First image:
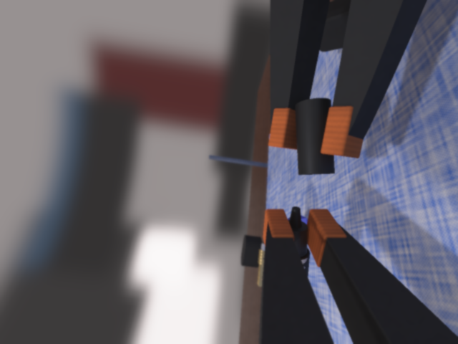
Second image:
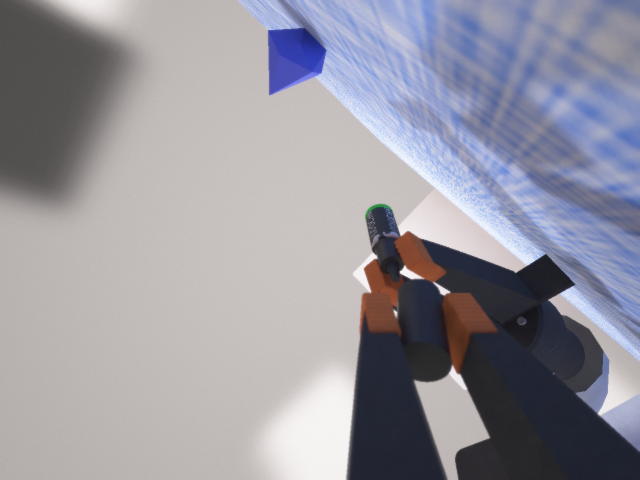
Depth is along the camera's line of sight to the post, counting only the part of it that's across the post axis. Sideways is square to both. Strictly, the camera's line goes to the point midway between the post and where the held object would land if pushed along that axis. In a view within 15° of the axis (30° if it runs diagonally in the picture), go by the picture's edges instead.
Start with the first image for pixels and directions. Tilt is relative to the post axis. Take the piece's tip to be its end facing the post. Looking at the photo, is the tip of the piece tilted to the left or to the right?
To the right.

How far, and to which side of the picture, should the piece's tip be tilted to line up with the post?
6° to the left

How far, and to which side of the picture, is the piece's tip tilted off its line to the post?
6° to the right

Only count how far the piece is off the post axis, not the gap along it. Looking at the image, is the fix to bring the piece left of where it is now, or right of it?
The fix is to bring it left.

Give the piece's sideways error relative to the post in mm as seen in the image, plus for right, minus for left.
+8.4 mm

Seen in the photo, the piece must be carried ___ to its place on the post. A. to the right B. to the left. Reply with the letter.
B

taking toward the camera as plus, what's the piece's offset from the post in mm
-4.7 mm

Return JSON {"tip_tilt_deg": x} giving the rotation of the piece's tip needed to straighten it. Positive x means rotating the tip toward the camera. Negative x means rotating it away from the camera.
{"tip_tilt_deg": -17}

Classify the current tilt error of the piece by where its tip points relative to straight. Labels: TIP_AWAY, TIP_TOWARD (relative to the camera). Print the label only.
TIP_TOWARD
